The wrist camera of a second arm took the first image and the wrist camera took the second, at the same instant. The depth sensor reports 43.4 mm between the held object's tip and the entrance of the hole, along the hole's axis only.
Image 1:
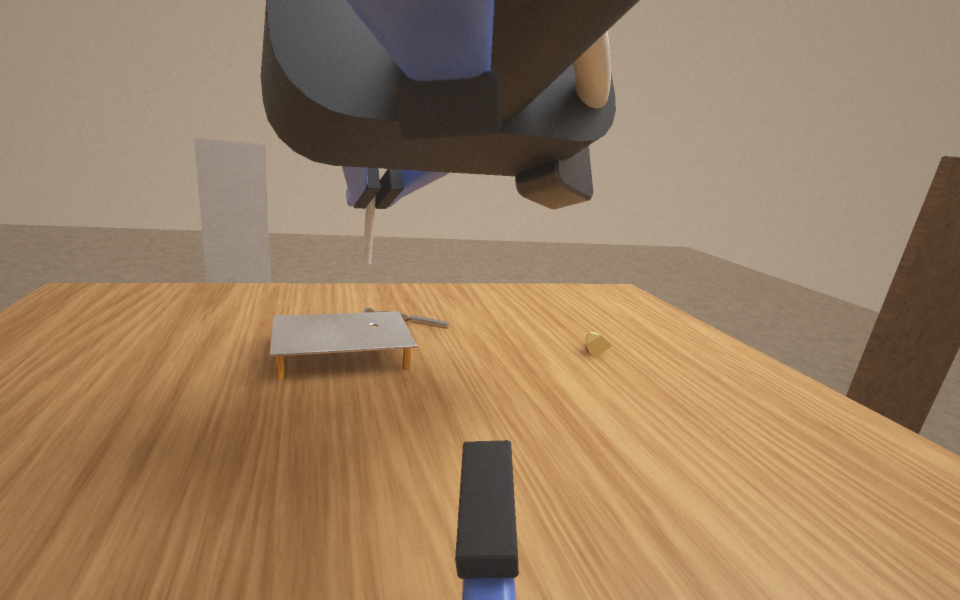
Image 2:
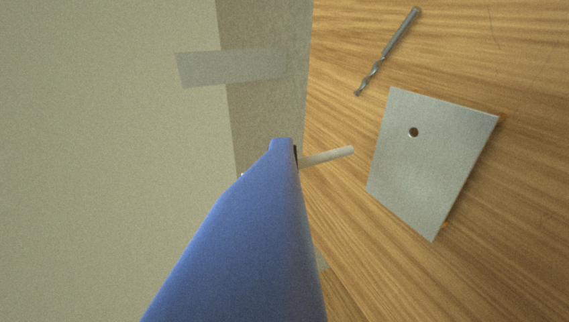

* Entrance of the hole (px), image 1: [373, 325]
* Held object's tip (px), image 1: [366, 263]
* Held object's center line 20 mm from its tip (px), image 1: [368, 234]
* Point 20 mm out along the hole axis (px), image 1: [374, 298]
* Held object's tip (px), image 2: [350, 149]
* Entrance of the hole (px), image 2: [413, 132]
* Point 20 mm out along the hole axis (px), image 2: [390, 139]
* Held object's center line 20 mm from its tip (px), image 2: [323, 157]
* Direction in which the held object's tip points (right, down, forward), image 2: [0.87, -0.23, 0.43]
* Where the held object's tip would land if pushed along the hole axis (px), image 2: [401, 135]
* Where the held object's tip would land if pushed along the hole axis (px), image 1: [364, 321]

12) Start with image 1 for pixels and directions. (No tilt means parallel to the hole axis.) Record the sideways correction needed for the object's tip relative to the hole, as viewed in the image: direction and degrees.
Right, 2°

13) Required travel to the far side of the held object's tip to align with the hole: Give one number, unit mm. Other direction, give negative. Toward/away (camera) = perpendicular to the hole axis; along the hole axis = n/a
-6.5

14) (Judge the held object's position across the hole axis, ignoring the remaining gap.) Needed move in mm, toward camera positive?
6.5 mm

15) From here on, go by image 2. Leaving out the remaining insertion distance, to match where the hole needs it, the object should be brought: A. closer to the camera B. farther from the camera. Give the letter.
A

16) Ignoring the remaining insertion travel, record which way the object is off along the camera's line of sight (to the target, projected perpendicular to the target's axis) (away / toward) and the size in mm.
Away, 8.9 mm
